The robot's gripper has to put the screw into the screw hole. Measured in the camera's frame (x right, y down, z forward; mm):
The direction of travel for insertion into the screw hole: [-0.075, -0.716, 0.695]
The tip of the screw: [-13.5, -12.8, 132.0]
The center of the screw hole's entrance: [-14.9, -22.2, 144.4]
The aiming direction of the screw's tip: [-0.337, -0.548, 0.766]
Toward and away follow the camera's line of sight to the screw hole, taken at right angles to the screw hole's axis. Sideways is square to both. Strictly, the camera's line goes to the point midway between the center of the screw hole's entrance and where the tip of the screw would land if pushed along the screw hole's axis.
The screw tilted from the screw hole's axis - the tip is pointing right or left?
left
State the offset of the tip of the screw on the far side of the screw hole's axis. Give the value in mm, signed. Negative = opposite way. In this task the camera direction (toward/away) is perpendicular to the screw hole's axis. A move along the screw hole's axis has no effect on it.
-2.3
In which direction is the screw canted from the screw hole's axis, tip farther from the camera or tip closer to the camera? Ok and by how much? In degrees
11.1° farther
